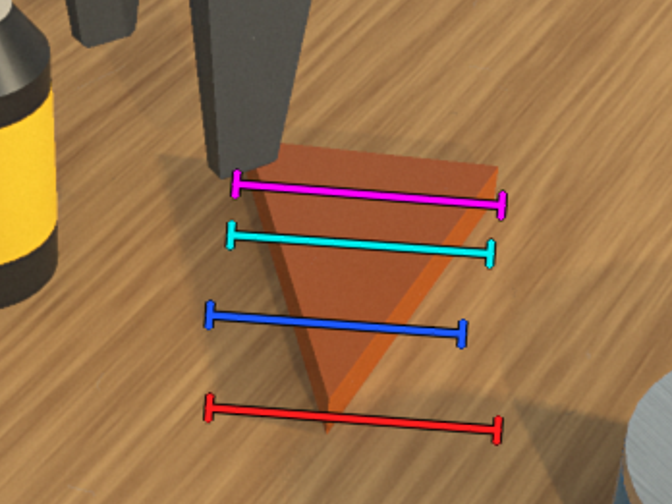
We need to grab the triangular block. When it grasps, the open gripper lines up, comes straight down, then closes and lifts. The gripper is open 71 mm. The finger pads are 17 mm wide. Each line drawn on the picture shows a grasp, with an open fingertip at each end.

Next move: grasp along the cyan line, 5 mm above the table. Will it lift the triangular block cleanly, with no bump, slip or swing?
Yes
